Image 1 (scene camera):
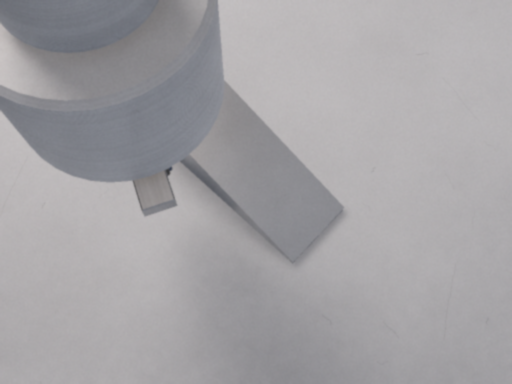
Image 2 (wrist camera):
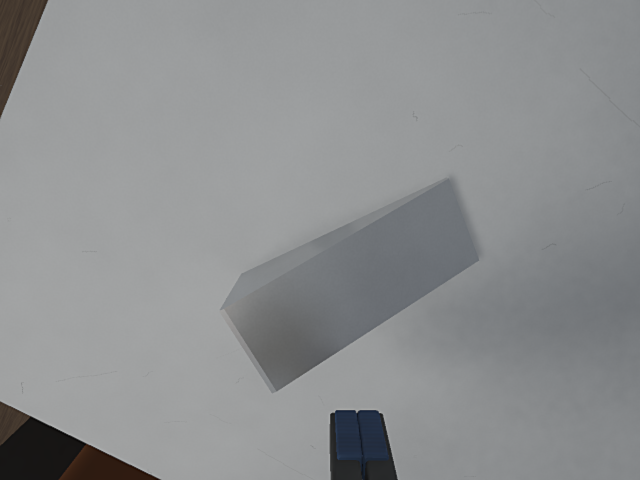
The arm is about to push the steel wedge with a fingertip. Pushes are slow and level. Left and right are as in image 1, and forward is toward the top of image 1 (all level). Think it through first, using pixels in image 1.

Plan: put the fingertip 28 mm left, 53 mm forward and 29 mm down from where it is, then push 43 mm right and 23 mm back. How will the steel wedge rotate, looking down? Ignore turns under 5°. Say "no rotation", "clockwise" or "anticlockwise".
Center of mass: [229, 148]
Path: [111, 89] to [192, 128]
The line of the push goes through the center of mass.
That leaves almost no lever to turn it.
Answer: no rotation
